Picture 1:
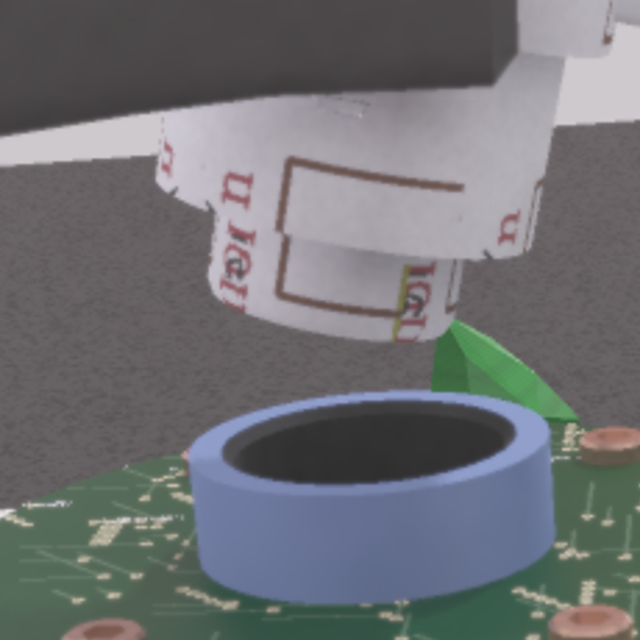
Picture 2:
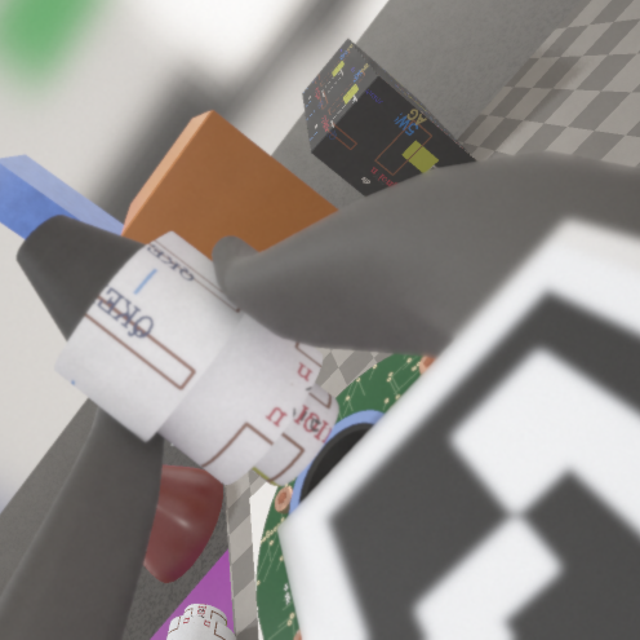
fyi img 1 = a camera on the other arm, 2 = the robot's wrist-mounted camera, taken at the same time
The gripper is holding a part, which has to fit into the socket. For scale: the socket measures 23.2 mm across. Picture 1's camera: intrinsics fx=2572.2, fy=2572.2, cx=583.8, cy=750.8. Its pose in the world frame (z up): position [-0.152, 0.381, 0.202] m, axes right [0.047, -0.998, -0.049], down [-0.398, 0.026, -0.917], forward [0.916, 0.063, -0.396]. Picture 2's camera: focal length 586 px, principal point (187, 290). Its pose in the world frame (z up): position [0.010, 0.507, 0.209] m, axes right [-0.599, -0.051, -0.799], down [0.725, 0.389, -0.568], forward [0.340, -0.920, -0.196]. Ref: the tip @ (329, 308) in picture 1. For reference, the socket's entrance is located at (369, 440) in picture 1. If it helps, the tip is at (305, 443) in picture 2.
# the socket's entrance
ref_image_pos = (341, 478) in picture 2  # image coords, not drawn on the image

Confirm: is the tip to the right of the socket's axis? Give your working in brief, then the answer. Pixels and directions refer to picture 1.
Tip at (329, 308), socket at (369, 440)
Gap along the axis ≈ 12.2 mm
Pushed straight in, it lands at (342, 450)
Its miss has a component of 27.8 px to the left
Scale that way ≈ 11.83 px/mm
Offset = 27.8 / 11.83 = 2.3 mm
Final answer: No
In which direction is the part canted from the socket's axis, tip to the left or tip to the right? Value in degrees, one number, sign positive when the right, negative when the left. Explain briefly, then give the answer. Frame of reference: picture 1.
Tip at (329, 308)
10 mm back along its center line: (348, 187)
If it were straight, that would be at (318, 186)
The difference has a component of 29.8 px to the right
At about 12.4 px/mm, that's 29.8 / 12.4 = 2.4 mm
Its rear end leans asin(2.4 / 10) = 14° that way, so its tip points to the left
Final answer: -14
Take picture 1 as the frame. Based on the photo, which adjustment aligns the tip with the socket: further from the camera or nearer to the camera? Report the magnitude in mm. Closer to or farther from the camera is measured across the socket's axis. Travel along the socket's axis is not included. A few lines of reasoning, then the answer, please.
Picture 1: tip at (329, 308), socket at (369, 440)
Picture 2: tip at (305, 443), socket at (341, 478)
Let g be the gap along the axis, d the offset away from picture 1's camera, and s the offset to the right in picture 1
s ≈ -2.3 mm
In picture 1 it looks 11.0 mm out along the axis: 0.96 g + 0.28 d = 11.0
In picture 2 it looks -1.7 mm across the axis (down is positive): 0.95 d - 0.31 s = -1.7
Solving: g = 12.2 mm, d = -2.5 mm
Final answer: 2.5 mm further
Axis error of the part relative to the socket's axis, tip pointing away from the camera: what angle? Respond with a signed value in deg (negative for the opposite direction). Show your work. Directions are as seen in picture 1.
If it were straight, the part would be seen about 77° from end-on
It's seen about 78° from end-on
Its rear end leans 78 - 77 = 1° further from the camera, so its tip points nearer to the camera
Final answer: -1
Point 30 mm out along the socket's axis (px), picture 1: (339, 81)
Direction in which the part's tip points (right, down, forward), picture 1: [-0.19, 0.91, 0.36]
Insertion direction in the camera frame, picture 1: [0.05, 0.92, 0.40]
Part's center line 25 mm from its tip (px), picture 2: (201, 362)
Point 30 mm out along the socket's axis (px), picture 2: (222, 397)
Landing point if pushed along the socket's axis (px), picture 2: (353, 475)
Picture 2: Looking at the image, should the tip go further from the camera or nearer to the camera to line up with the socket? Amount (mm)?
3.0 mm further
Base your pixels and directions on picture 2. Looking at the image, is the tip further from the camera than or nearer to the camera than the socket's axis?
Nearer
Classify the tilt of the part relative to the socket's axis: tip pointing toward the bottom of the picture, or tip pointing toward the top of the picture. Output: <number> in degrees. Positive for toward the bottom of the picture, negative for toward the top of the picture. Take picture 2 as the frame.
4
